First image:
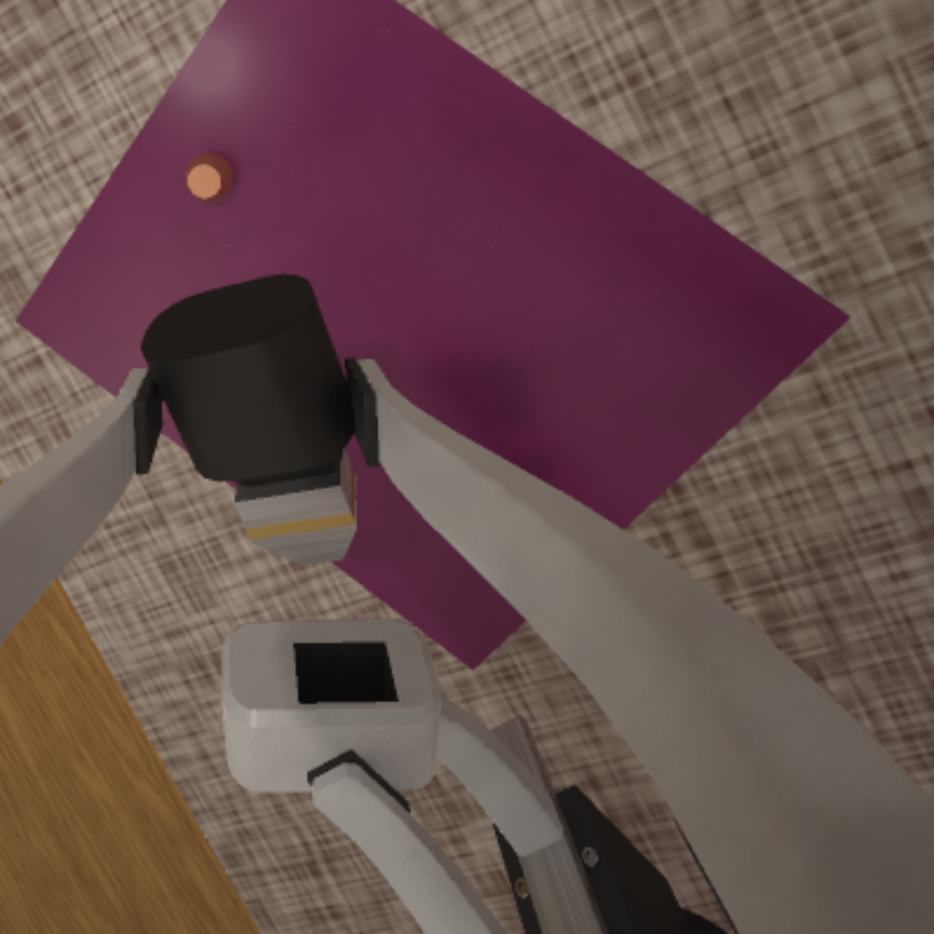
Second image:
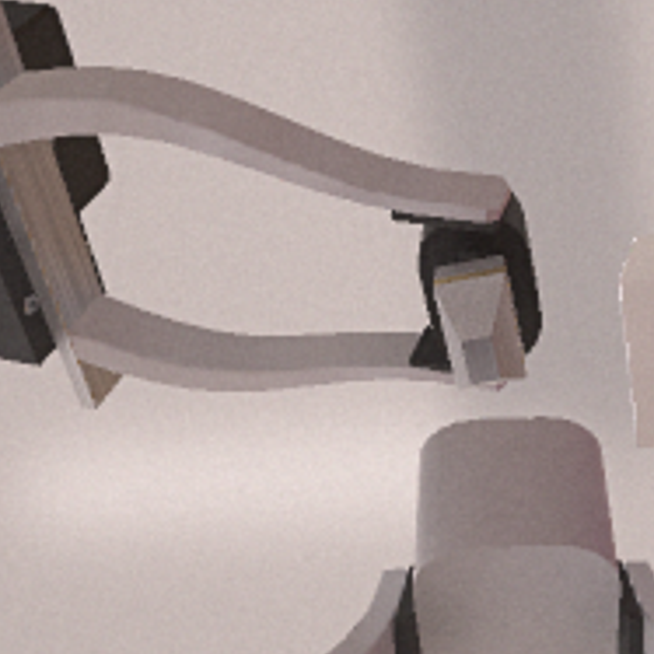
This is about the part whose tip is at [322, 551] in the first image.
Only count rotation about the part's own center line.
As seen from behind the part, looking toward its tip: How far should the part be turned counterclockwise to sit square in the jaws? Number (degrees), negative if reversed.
8.6
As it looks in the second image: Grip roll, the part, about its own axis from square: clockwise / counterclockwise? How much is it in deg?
counterclockwise, 8.6°
